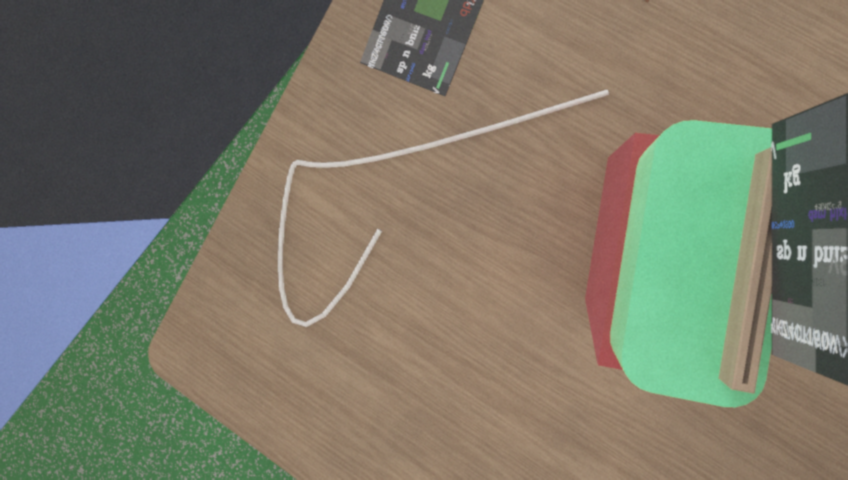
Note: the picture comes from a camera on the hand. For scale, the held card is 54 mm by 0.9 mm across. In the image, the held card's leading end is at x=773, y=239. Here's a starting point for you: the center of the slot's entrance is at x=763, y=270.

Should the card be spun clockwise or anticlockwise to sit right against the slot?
clockwise
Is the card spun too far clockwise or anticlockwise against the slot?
anticlockwise
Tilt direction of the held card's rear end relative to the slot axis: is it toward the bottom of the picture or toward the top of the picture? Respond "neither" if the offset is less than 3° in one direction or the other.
neither
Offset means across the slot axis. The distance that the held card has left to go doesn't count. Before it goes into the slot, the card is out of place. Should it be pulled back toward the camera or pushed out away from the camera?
Pulled back
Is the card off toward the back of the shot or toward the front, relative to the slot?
Toward the back
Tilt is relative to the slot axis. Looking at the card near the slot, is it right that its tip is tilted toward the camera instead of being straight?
Yes
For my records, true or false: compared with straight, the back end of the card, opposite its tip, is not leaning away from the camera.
False
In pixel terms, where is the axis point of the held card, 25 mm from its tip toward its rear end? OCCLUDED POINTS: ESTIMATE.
x=832, y=239
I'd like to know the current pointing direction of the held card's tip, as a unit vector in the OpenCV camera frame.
[0.10, 0.00, 0.99]
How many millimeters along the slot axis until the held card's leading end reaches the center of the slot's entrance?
0 mm
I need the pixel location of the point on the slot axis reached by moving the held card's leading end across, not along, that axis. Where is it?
x=764, y=270
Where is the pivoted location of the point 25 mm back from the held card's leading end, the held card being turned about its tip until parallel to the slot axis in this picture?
x=817, y=238
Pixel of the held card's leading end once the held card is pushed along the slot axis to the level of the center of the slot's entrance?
x=772, y=239
